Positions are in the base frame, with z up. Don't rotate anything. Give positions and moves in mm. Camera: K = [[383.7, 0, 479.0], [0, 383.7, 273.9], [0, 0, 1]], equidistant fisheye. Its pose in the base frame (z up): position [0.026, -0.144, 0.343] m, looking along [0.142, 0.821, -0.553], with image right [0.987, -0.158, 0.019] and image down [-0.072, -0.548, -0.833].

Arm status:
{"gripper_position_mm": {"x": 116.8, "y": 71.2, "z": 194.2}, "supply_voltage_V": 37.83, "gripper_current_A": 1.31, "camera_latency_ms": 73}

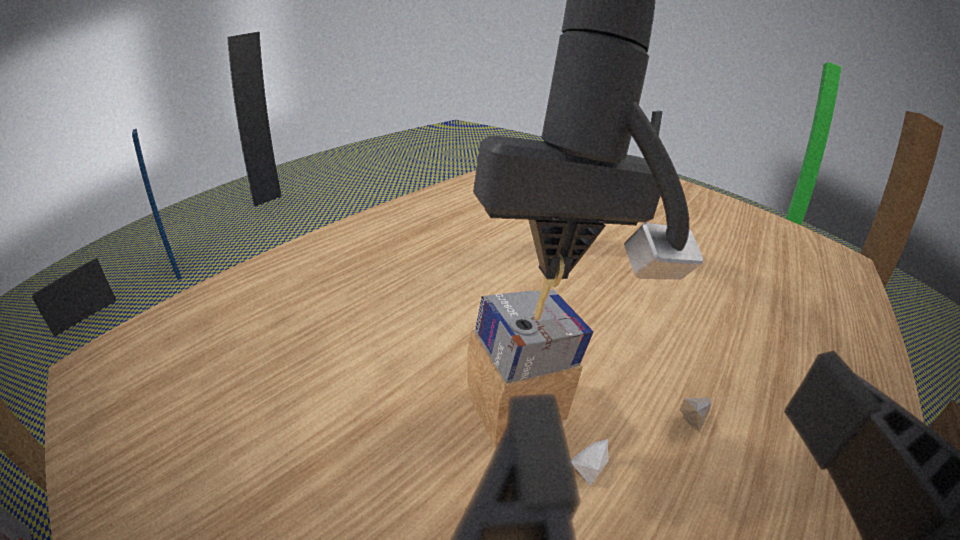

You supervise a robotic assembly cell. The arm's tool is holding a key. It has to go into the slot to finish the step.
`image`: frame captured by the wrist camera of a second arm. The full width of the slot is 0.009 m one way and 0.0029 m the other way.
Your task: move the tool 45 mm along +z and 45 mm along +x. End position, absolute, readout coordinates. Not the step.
{"x": 161.8, "y": 71.2, "z": 239.2}
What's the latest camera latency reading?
73 ms
